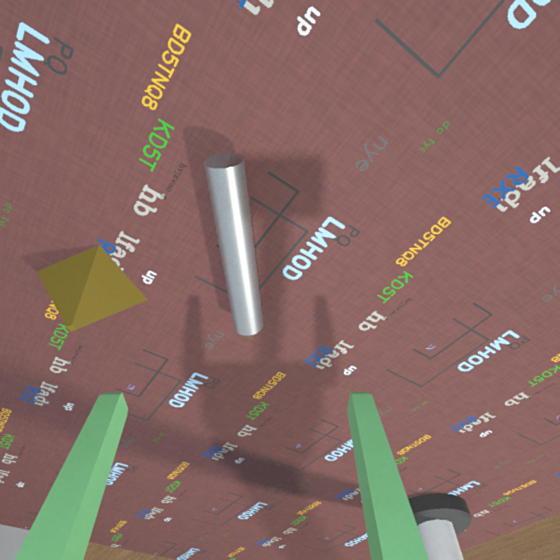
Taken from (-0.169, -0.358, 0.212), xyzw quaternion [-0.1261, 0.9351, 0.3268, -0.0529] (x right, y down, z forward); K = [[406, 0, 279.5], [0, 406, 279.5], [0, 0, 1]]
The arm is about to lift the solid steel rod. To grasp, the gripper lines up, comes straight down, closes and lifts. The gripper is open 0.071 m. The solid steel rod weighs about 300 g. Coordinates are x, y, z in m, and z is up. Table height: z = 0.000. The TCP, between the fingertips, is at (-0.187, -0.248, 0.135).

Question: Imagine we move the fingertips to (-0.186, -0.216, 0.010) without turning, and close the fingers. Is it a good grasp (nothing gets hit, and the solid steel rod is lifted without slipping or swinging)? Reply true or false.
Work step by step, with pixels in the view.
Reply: Open fingertips: (179, 253) and (296, 254)
Their height above the table: 0.010 m
Way in: clear.
The fingers overlap it by 0.011 m from their tips.
Width at the pads: 0.020 m
Once gripped, the pads press on it about 5° from head-on.
Weight: about 300 g
Center of mass: (238, 255), 0.001 m horizontally from the middle of where it's gripped
The pads can hold that.
Answer: true
